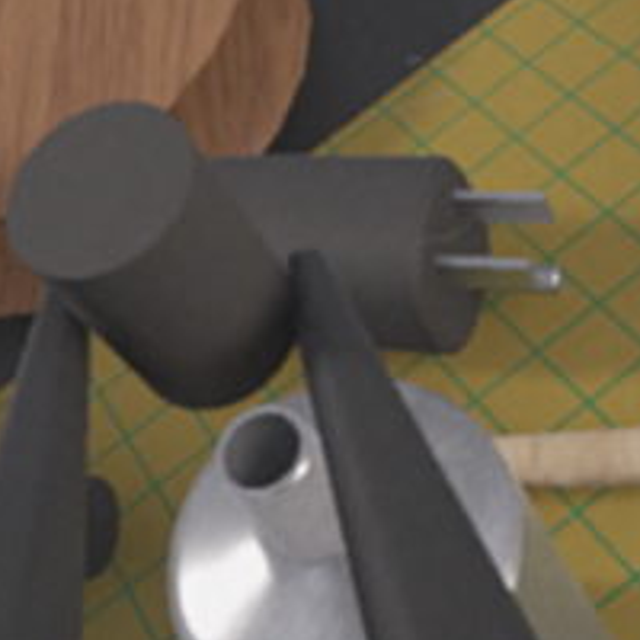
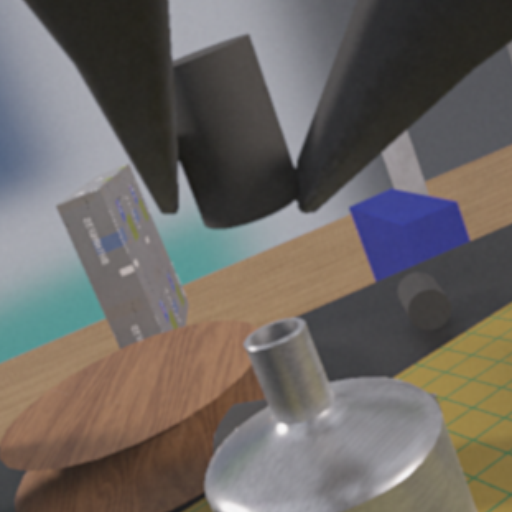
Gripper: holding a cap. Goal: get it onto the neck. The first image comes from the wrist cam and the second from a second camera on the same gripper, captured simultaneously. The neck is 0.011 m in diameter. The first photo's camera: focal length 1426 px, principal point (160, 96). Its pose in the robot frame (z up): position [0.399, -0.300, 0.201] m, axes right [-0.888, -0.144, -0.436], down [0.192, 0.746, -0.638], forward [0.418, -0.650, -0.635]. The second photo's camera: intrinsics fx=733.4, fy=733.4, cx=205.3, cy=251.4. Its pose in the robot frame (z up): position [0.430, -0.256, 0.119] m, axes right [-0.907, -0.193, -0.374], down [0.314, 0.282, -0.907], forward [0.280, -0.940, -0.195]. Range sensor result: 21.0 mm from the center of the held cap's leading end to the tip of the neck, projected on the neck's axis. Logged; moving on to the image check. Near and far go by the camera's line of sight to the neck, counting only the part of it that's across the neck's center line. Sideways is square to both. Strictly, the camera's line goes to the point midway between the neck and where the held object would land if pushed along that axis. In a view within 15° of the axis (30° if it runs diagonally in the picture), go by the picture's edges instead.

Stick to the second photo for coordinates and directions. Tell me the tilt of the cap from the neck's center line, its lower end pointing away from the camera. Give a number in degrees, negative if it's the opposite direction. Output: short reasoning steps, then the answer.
If it were straight, the cap would be seen about 81° from end-on
It's seen about 74° from end-on
Its back end leans 81 - 74 = 7° nearer to the camera, so its lower end points further from the camera
Answer: 7

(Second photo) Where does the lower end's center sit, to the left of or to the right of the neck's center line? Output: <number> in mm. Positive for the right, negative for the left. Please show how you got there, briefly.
Lower end at (253, 207), neck at (273, 332)
Gap along the axis ≈ 21.0 mm
Pushed straight on, it lands at (298, 322)
Its miss has a component of 26.4 px to the right
Scale that way ≈ 5.99 px/mm
Offset = 26.4 / 5.99 = 4.4 mm
Answer: 4.4

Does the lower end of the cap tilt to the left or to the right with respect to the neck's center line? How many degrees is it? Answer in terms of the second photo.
1° left
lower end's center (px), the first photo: (217, 328)
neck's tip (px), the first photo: (261, 450)
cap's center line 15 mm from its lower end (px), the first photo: (151, 250)
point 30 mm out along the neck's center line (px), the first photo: (132, 291)
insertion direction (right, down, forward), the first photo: [0.44, 0.64, 0.63]
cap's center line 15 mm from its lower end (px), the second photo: (221, 120)
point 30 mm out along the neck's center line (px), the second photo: (206, 166)
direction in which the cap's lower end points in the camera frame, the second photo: [0.35, 0.89, 0.30]
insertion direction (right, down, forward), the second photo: [0.37, 0.91, 0.19]
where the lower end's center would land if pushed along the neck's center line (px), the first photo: (300, 437)
